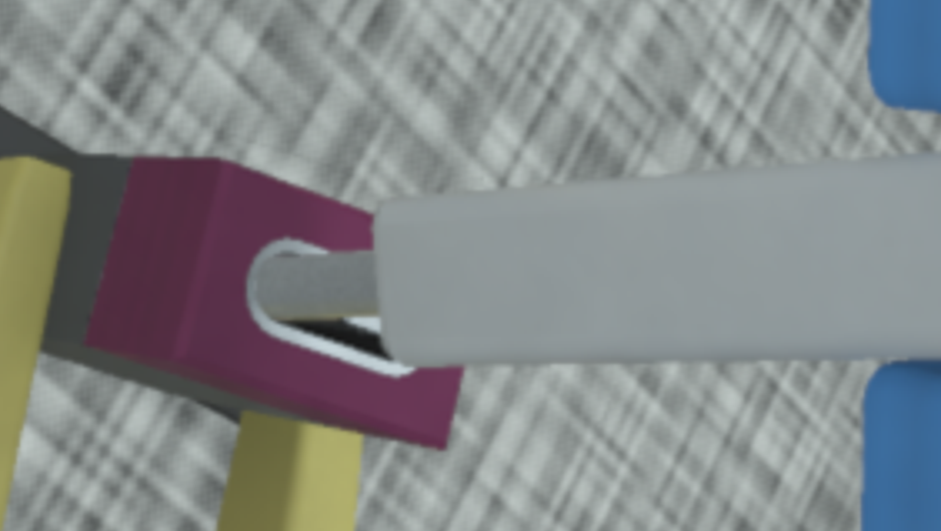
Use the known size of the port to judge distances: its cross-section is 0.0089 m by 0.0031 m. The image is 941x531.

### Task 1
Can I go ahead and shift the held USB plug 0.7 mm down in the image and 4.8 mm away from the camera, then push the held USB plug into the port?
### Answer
No. Tilt the held USB plug's tail end 7 degrees down in the image and 15 degrees toward the camera, pivoting on its tip. Turn it 17 degrees clockwise, as seen from its tail end. Then make that move, and slide it straight in.
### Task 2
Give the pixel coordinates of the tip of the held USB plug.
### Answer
[319, 287]
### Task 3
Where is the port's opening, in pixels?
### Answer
[341, 307]
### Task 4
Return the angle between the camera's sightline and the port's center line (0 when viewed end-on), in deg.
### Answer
35 degrees
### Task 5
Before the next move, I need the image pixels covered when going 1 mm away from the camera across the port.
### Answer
19.3
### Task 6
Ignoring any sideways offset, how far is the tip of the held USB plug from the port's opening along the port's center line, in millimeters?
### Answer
5.1 mm
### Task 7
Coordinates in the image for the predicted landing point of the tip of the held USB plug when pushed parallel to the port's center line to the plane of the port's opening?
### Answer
[249, 279]
